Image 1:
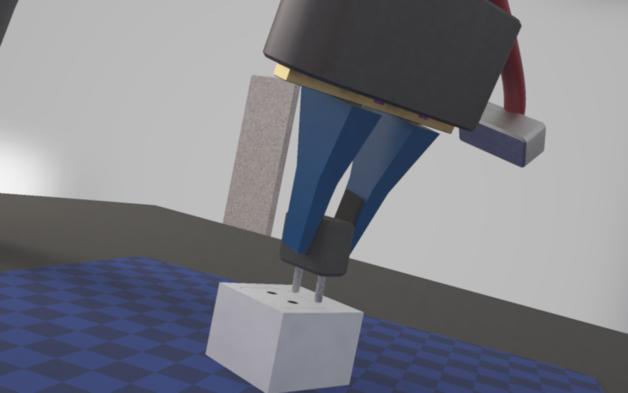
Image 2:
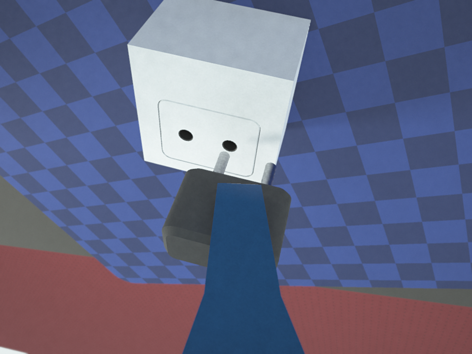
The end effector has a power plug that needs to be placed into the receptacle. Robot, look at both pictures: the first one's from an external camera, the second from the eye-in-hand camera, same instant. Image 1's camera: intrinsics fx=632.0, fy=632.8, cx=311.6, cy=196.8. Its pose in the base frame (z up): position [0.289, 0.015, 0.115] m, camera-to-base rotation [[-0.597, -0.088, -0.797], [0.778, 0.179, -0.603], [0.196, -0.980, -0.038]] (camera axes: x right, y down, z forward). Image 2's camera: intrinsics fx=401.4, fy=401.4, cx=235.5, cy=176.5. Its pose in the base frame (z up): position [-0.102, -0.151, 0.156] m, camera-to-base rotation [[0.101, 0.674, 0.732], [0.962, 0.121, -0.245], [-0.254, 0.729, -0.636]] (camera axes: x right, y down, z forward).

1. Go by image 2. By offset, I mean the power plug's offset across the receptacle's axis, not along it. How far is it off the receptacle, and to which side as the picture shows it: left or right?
18.1 mm to the right
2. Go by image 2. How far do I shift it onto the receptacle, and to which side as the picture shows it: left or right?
18.1 mm to the left
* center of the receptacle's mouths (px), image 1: (282, 297)
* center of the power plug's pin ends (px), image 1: (306, 296)
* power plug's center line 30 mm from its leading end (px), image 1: (315, 243)
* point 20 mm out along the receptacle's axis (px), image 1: (289, 263)
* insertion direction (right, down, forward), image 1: [-0.20, 0.98, 0.04]
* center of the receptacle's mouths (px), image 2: (207, 140)
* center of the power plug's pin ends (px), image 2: (248, 159)
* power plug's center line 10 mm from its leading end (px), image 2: (242, 178)
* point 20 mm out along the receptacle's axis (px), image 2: (191, 175)
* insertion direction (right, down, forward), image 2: [0.25, -0.73, 0.64]
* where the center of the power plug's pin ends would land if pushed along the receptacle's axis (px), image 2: (251, 150)
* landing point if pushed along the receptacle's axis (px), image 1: (304, 306)
